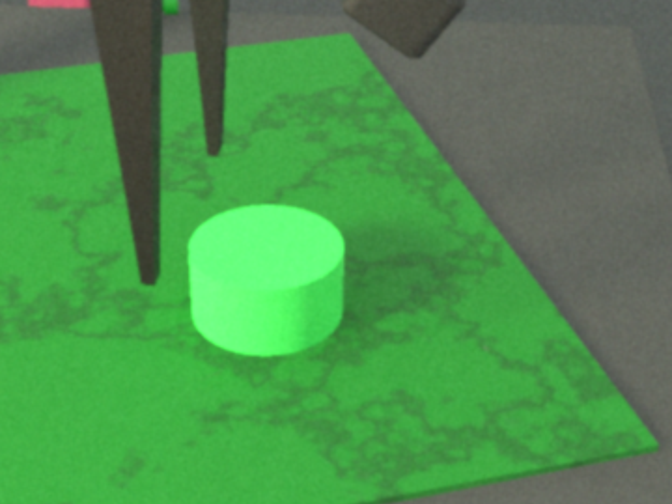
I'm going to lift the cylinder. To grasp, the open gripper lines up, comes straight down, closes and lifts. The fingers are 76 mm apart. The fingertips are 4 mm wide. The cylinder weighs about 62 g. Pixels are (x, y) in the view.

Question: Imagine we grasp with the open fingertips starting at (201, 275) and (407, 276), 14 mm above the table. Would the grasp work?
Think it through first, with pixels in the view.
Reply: Way in: a finger hits the cylinder at (188, 247).
Answer: No.
